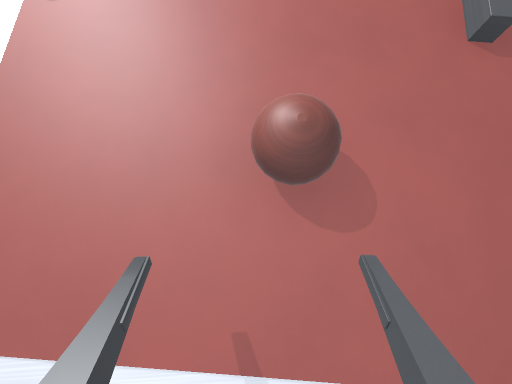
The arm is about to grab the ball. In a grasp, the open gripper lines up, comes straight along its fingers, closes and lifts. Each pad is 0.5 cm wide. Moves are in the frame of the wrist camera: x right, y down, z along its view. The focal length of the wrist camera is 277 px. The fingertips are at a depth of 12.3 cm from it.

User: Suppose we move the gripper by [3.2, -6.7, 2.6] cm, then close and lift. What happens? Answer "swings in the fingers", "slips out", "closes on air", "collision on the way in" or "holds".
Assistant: slips out
